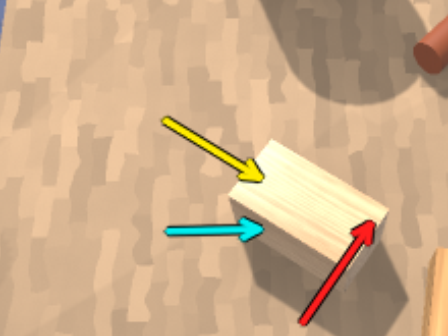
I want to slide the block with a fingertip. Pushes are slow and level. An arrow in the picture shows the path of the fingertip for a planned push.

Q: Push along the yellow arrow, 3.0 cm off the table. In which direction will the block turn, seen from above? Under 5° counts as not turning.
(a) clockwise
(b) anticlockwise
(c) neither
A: c
